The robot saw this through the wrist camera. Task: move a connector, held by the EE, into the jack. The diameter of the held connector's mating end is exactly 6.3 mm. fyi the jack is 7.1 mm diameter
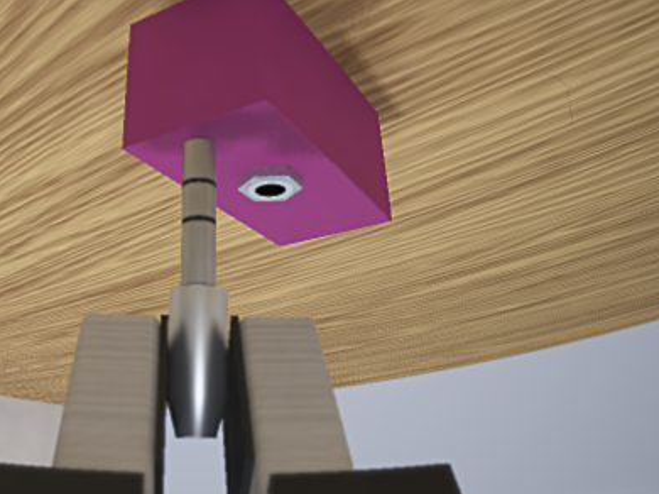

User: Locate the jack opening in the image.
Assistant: (270, 190)

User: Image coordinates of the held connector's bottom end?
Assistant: (199, 142)

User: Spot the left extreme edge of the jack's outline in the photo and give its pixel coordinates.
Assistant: (254, 190)

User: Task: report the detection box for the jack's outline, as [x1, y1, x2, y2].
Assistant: [254, 183, 286, 196]

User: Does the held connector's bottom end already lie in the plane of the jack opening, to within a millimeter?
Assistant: Yes

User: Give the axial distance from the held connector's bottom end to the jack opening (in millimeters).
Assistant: 0.2 mm

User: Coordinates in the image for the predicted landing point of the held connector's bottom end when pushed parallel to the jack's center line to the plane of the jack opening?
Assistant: (199, 141)

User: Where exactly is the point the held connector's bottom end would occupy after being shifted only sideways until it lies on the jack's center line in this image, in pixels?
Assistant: (270, 190)

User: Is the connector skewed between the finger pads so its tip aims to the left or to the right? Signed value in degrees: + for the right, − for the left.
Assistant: 0

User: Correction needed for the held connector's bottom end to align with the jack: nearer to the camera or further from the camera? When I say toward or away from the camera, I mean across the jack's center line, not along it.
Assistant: Further

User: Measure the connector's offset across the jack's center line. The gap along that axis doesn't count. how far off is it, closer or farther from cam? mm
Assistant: closer, 23.3 mm
